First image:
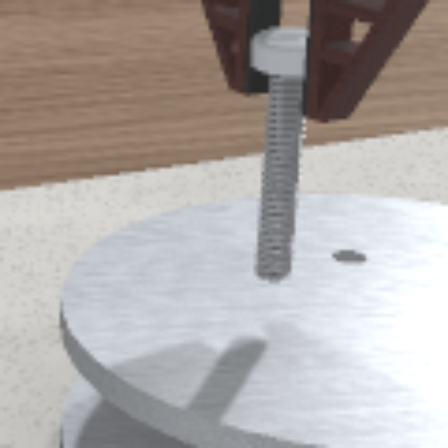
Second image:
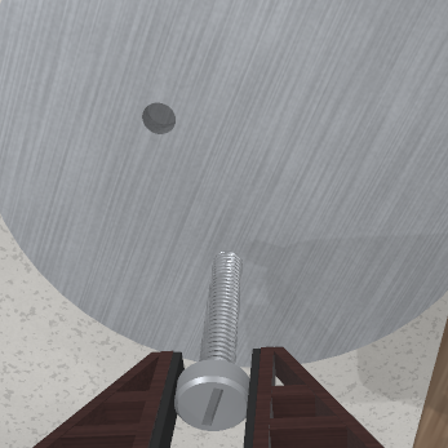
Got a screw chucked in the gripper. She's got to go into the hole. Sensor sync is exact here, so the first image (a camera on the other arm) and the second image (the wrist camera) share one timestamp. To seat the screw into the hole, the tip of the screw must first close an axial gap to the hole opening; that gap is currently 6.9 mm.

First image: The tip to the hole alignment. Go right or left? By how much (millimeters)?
Right, 13 mm
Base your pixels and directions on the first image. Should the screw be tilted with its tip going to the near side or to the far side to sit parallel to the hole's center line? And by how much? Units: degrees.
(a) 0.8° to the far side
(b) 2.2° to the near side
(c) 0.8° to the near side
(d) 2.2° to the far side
b
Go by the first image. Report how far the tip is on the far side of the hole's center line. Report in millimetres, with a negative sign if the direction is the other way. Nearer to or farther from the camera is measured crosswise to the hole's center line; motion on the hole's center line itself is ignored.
-27
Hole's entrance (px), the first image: (349, 257)
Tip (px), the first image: (272, 274)
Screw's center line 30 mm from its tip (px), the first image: (287, 88)
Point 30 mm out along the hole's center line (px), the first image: (368, 88)
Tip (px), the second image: (227, 262)
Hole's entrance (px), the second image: (159, 118)
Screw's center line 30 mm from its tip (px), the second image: (216, 370)
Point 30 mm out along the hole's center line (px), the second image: (121, 190)
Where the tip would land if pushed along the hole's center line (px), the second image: (230, 244)
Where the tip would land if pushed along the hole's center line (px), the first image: (269, 313)
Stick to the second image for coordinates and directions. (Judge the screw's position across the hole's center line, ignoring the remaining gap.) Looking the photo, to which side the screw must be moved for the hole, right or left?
Left
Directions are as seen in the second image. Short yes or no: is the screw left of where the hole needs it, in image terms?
No
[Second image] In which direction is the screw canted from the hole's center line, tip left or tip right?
Left
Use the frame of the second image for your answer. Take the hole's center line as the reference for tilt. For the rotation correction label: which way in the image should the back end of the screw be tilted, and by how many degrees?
Left, 2.0°
